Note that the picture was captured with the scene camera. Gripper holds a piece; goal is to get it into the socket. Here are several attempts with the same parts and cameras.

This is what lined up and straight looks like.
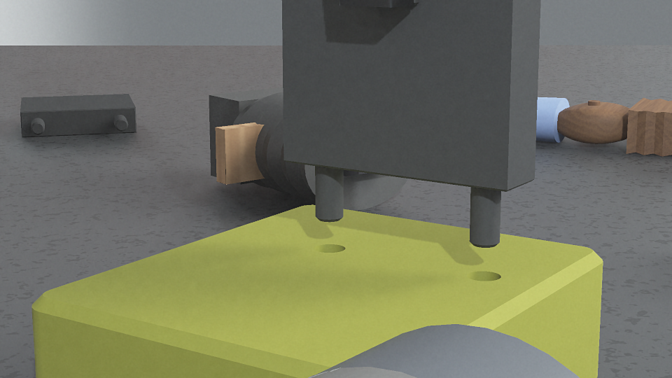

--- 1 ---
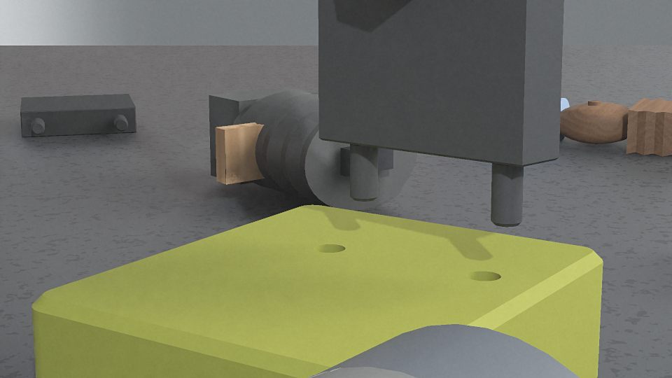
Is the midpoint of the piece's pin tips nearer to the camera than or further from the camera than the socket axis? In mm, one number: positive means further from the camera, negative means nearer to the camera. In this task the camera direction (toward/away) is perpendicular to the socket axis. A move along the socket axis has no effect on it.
-2
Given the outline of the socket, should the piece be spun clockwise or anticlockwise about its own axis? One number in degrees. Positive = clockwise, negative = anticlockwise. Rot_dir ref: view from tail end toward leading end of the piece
-10
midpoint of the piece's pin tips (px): (431, 211)
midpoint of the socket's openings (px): (403, 261)
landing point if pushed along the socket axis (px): (430, 265)
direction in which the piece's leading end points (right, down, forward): [0.00, 0.98, 0.18]

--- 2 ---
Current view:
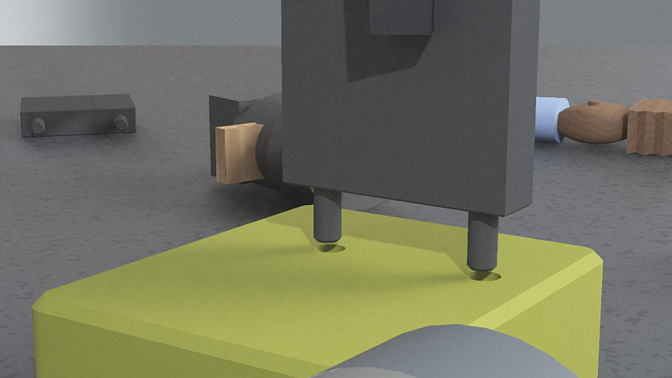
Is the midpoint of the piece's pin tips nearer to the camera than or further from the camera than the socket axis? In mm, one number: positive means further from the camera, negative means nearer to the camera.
0
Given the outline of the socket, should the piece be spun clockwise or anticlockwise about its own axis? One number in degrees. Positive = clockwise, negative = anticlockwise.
0
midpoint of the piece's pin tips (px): (401, 253)
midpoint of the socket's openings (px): (403, 261)
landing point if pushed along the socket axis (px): (401, 261)
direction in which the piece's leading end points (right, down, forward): [0.00, 0.98, 0.22]

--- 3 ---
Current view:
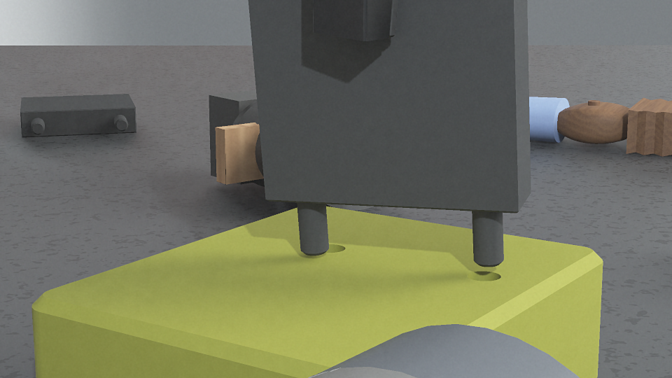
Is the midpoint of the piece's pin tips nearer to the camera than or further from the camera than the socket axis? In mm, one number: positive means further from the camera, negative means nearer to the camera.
-3
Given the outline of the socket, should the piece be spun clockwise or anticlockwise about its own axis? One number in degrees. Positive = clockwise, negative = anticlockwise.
14
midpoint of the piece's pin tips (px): (399, 257)
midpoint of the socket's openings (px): (403, 261)
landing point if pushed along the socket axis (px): (399, 265)
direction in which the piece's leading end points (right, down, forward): [0.07, 0.95, 0.29]

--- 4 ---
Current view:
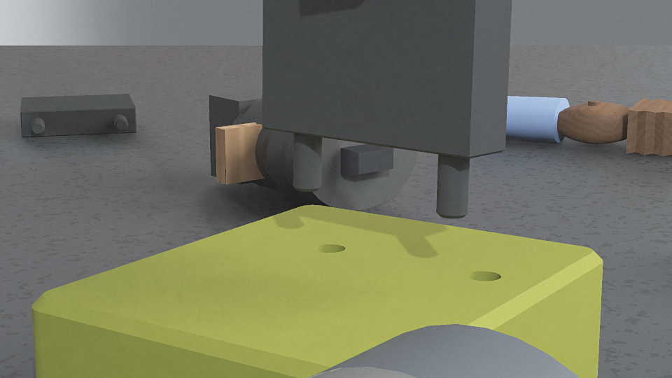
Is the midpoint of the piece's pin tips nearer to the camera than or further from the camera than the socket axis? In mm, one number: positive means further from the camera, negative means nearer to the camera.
-4
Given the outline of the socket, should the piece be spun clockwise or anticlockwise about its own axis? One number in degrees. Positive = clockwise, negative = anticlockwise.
-6
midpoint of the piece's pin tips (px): (375, 202)
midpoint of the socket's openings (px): (403, 261)
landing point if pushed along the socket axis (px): (375, 267)
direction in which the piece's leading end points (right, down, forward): [-0.02, 0.98, 0.19]

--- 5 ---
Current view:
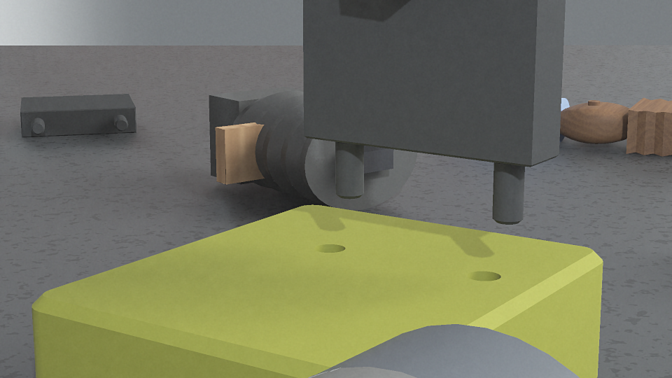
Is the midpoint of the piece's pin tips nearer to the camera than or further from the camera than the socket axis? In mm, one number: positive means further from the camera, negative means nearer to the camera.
-2
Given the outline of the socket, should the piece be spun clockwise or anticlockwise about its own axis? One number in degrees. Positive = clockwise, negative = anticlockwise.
-1
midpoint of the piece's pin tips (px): (425, 208)
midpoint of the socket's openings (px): (403, 261)
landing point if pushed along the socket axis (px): (424, 264)
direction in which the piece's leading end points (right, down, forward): [0.00, 0.97, 0.22]

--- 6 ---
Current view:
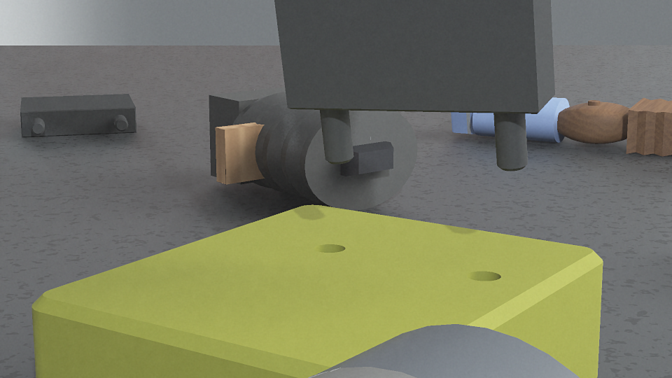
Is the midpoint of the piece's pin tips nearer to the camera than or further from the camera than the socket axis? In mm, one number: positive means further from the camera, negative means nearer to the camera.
-1
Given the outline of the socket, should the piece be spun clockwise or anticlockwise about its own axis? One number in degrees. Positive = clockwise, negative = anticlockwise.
10
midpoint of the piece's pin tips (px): (423, 163)
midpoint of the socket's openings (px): (403, 261)
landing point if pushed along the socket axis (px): (422, 264)
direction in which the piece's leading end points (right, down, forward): [0.10, 0.94, 0.33]

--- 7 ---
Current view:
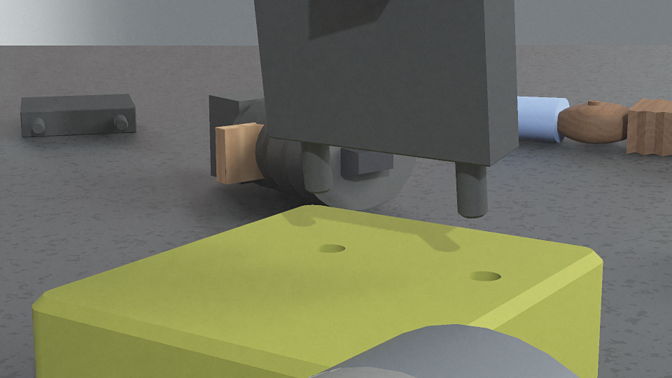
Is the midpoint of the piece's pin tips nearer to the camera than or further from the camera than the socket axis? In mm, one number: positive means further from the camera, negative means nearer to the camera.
1
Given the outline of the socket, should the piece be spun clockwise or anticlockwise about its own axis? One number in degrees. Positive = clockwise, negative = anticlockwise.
0
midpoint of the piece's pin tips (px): (392, 201)
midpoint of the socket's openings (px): (403, 261)
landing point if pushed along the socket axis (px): (392, 259)
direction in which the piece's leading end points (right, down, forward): [0.08, 0.94, 0.34]
